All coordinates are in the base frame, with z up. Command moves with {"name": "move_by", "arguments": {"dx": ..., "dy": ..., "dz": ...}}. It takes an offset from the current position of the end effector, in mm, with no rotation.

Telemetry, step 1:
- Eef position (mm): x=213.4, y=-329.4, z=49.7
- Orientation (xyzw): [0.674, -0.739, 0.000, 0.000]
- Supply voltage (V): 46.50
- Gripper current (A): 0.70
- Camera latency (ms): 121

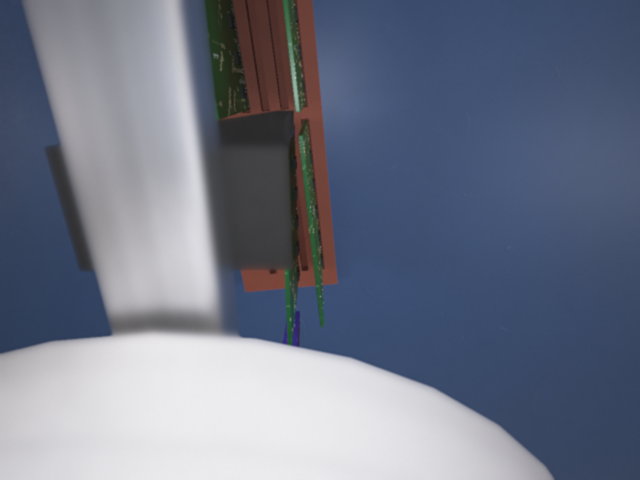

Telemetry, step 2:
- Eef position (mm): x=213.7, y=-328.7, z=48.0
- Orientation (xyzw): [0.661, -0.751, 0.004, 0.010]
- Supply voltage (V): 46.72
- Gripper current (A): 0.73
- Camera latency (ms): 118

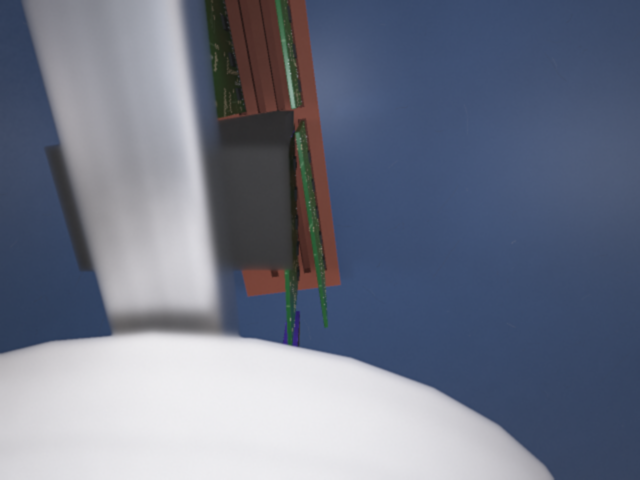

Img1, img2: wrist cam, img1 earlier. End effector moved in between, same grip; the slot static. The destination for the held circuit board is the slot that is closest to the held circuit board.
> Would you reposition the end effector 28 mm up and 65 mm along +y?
{"name": "move_by", "arguments": {"dx": 0.0, "dy": 65.0, "dz": 28.0}}
